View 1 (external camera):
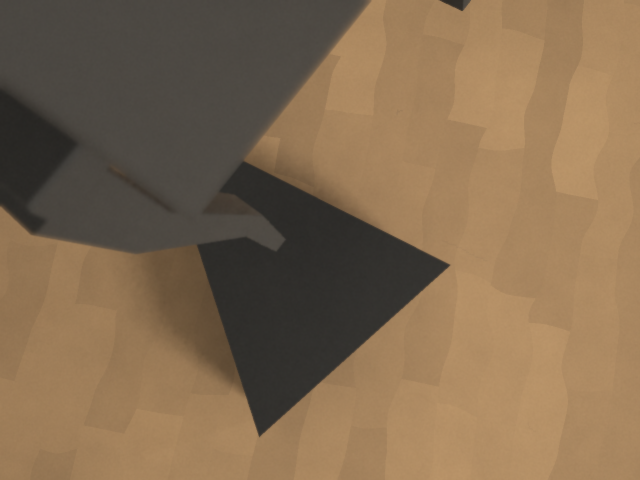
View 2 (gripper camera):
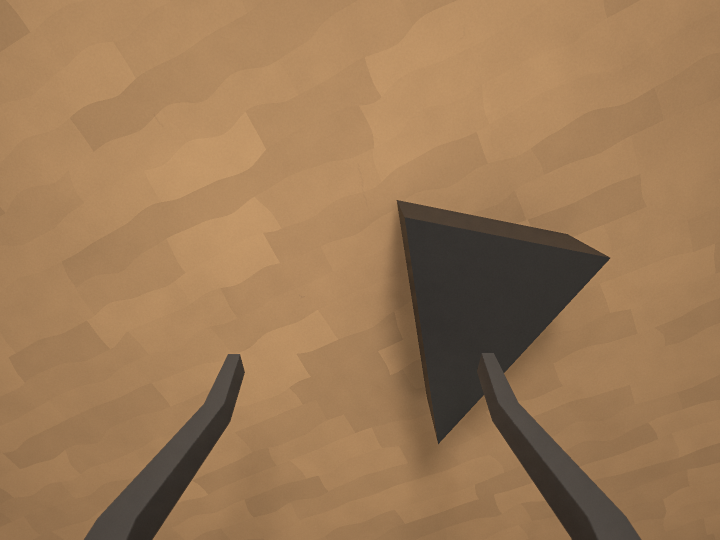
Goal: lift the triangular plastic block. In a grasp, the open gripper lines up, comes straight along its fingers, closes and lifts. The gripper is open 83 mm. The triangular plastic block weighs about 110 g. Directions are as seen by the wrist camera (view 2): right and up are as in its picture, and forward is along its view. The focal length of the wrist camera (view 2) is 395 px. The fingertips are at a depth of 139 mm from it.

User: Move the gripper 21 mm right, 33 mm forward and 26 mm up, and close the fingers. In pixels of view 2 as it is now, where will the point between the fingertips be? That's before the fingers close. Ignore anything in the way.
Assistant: [409, 286]

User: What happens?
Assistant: A finger hits the triangular plastic block on the way in.

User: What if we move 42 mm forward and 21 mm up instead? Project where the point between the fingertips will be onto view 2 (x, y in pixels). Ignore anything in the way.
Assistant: [360, 294]

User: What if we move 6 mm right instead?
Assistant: [377, 363]

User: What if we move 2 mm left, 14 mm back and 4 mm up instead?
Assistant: [354, 362]

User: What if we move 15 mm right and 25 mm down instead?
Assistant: [404, 434]

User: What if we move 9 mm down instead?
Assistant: [360, 387]

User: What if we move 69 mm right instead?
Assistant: [556, 363]

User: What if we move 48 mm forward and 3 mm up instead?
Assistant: [360, 332]
